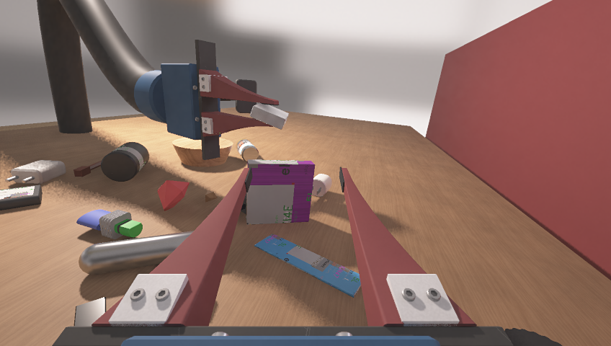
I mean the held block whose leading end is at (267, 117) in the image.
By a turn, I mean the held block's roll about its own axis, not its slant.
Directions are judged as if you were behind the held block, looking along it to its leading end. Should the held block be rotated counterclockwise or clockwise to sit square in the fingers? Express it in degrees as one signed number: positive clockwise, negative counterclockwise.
19.0
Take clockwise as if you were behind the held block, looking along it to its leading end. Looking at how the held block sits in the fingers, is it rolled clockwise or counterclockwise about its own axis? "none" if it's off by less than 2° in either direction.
Counterclockwise
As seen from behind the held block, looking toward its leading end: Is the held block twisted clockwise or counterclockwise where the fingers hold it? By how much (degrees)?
Counterclockwise, 19.0°
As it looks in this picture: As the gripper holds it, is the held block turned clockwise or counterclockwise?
Clockwise
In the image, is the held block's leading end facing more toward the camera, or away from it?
Toward
